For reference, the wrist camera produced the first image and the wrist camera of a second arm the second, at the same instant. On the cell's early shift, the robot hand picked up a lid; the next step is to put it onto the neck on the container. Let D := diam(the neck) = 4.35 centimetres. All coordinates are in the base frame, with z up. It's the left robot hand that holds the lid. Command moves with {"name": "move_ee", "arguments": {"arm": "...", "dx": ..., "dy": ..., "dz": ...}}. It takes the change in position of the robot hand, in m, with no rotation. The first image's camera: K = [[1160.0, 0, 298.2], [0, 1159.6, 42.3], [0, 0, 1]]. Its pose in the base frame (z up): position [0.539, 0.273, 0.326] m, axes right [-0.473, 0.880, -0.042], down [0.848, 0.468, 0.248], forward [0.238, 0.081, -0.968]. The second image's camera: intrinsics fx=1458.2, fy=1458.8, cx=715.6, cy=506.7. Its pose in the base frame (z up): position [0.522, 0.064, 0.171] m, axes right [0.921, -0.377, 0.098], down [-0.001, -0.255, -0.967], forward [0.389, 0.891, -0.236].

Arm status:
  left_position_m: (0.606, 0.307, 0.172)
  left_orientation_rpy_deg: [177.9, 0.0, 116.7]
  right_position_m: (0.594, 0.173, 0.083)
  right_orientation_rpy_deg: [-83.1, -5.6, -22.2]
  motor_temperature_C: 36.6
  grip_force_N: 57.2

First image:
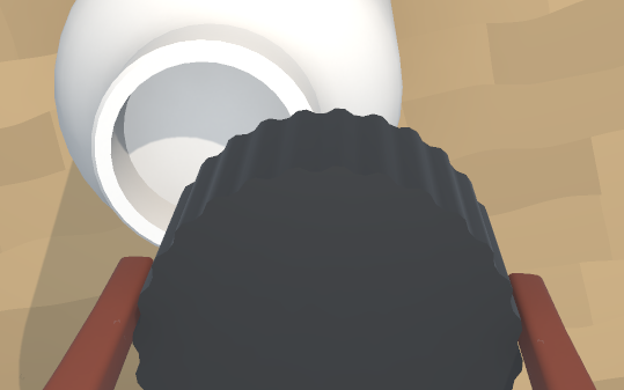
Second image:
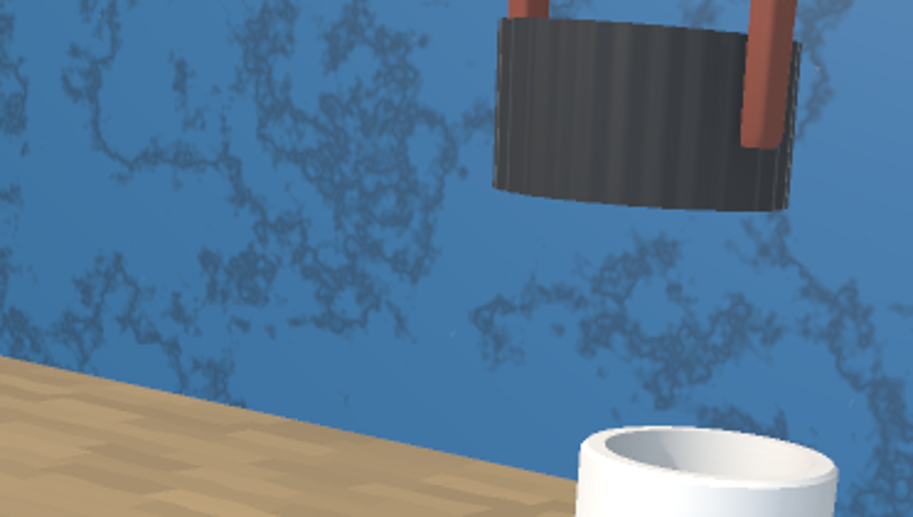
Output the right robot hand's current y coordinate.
0.173

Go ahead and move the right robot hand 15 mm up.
{"name": "move_ee", "arguments": {"arm": "right", "dx": 0.000, "dy": 0.000, "dz": 0.015}}

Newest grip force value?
57.2 N
